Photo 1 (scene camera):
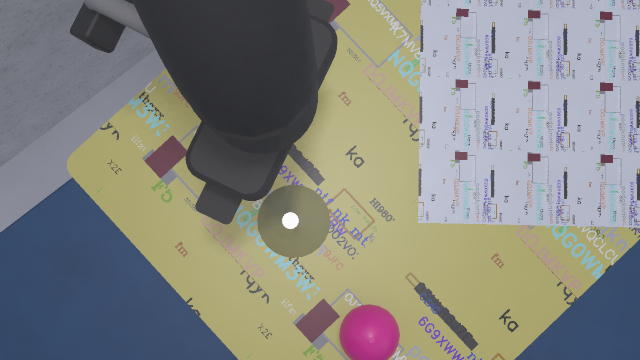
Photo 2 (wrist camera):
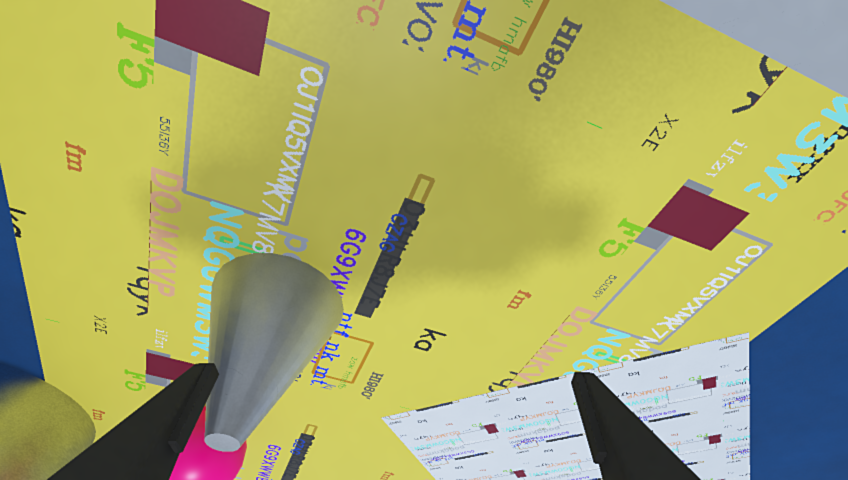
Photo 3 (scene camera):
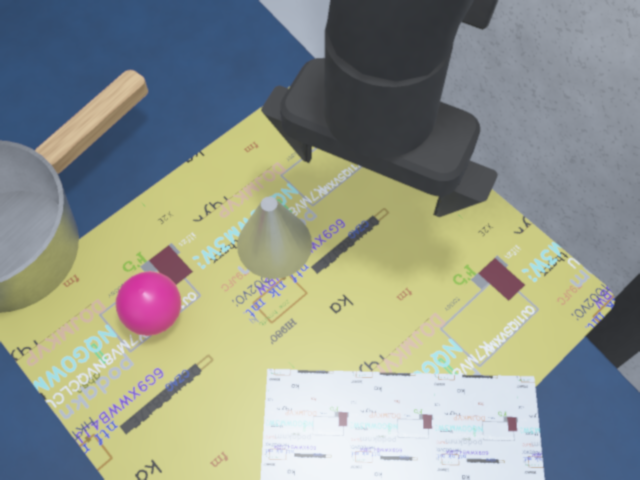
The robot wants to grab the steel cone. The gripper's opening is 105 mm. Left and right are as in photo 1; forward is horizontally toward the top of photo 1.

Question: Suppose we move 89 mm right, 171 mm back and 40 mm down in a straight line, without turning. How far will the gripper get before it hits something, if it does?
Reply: All the way
